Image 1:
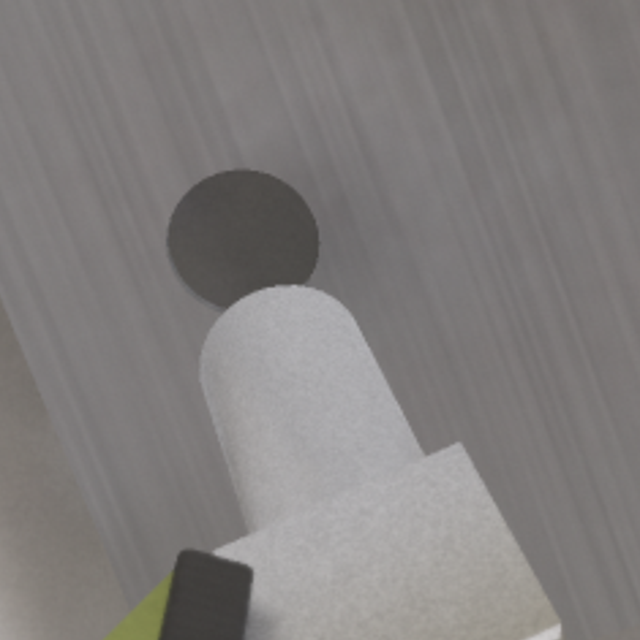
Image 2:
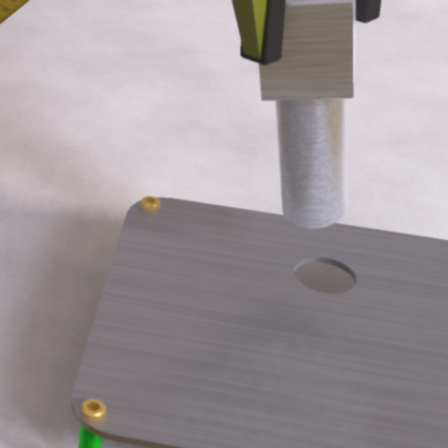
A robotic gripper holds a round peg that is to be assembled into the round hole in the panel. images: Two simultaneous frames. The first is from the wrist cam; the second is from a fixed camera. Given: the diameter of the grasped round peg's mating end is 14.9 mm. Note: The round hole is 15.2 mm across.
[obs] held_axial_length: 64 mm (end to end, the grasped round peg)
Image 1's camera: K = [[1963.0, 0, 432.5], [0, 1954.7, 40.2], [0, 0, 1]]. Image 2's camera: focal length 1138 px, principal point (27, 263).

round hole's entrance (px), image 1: (242, 243)
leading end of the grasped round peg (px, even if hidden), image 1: (278, 352)
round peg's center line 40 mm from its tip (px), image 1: (378, 594)
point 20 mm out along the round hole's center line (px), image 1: (223, 305)
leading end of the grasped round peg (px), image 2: (314, 212)
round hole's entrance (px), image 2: (325, 275)
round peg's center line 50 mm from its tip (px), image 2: (307, 35)
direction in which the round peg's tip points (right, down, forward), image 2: [0.20, 0.70, 0.68]
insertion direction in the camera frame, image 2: [-0.03, 0.81, 0.59]
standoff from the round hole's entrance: 19.2 mm
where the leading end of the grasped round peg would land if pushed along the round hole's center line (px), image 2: (300, 278)
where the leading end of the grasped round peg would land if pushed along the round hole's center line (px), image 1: (291, 287)

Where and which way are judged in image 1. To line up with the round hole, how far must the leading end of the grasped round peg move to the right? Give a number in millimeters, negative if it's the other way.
-5.8

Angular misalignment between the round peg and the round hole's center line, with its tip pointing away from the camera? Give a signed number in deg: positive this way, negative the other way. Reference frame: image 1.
-3

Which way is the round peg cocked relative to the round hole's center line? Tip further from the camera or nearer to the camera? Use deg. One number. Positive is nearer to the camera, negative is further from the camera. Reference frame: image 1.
+3

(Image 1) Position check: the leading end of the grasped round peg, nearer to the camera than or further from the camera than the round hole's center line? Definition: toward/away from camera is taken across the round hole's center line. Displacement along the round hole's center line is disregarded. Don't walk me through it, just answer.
further

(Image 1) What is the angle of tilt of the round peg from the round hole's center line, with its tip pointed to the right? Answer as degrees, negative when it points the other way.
-15

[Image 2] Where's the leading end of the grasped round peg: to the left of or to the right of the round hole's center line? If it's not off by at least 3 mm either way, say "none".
left

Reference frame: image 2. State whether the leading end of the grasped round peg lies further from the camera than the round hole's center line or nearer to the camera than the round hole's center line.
nearer

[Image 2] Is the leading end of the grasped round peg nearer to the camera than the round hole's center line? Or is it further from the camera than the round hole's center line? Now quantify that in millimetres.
nearer, 3.5 mm
